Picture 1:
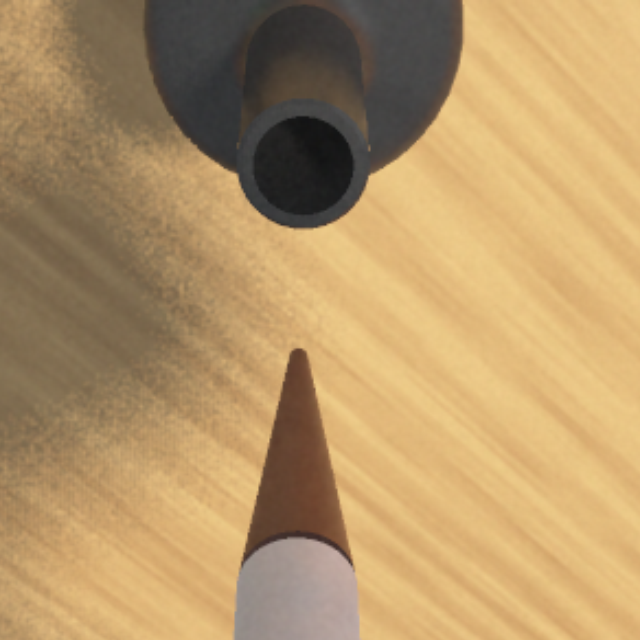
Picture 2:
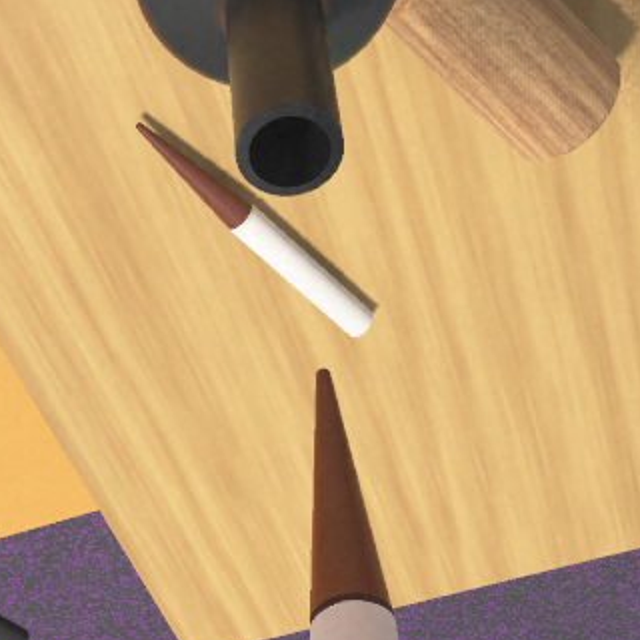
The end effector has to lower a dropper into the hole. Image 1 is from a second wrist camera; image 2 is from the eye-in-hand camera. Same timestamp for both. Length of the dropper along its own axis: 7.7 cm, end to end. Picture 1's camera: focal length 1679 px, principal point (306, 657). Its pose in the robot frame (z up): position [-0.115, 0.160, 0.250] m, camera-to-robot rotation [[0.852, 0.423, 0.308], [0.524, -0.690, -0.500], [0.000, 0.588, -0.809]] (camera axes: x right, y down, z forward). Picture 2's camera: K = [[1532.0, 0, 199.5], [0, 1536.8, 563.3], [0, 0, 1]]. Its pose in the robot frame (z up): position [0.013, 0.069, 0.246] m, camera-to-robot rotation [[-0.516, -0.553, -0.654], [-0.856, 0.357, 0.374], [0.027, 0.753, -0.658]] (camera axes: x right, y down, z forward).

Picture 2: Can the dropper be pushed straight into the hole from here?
Yes. It's lined up and straight, so slide it straight in.
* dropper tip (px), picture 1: (298, 357)
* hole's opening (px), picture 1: (303, 166)
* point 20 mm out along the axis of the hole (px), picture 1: (302, 246)
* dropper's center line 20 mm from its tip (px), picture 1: (297, 484)
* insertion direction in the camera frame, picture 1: [0.00, -0.59, 0.81]
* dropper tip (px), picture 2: (323, 373)
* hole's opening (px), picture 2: (289, 152)
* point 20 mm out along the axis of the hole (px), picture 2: (301, 257)
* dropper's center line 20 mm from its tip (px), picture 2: (340, 518)
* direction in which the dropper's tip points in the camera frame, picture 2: [-0.03, -0.75, 0.66]
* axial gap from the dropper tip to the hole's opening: 40.0 mm
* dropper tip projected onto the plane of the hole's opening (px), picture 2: (296, 147)
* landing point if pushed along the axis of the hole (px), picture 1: (300, 176)
